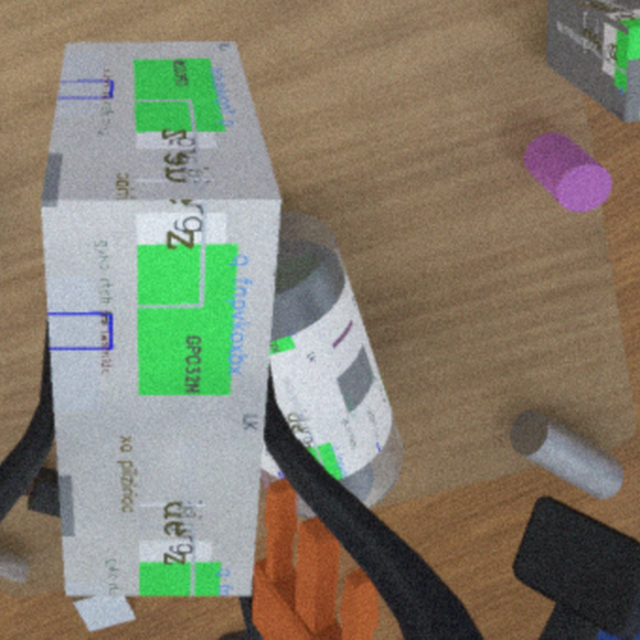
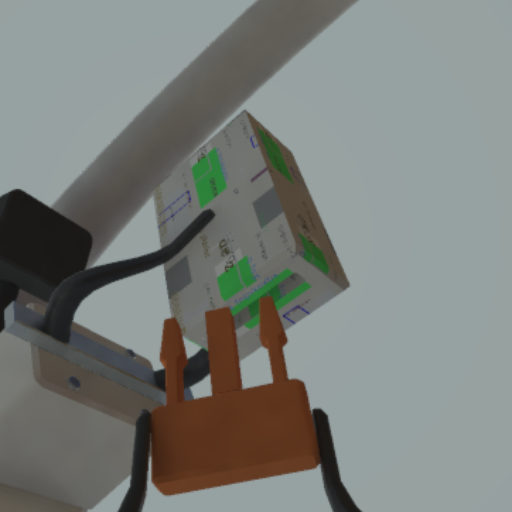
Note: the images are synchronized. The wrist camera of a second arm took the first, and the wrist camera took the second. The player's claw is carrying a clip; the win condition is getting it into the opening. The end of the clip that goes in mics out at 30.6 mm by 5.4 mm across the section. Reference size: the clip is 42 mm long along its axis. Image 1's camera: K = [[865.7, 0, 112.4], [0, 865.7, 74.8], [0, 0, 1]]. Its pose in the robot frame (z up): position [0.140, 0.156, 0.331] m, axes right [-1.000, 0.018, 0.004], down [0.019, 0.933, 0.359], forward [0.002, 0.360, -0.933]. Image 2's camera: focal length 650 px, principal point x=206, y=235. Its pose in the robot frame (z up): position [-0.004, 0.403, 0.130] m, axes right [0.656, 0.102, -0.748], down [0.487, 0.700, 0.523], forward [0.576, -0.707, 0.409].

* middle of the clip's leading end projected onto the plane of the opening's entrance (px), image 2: x=205, y=251
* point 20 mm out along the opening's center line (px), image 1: x=171, y=536
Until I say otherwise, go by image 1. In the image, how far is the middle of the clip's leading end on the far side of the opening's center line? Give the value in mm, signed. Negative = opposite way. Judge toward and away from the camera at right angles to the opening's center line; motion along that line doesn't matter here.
+9.5
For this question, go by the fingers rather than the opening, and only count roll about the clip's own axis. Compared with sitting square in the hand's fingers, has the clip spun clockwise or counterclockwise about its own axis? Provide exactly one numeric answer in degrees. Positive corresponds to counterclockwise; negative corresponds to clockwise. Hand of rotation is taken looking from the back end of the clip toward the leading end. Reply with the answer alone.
+13.9
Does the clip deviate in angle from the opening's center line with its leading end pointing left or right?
left
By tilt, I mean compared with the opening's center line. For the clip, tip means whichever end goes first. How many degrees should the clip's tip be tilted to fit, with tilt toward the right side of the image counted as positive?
2.2°
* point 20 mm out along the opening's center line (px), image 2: x=276, y=357
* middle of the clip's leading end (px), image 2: x=219, y=314
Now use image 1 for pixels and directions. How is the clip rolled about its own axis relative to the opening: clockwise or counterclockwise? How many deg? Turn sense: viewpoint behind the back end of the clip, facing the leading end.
27.1° clockwise
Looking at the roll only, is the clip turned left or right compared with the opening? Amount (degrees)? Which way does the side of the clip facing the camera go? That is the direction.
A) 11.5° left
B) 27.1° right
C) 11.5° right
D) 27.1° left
B
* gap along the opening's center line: 22.8 mm
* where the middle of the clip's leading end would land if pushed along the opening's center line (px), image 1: x=329, y=443
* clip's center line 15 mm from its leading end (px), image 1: x=316, y=584
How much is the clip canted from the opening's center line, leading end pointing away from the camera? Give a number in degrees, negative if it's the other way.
+5.1
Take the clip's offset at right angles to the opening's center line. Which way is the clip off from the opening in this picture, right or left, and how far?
Right, 28.2 mm
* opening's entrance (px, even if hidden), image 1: x=172, y=462
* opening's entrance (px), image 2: x=261, y=304
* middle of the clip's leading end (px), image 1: x=319, y=527
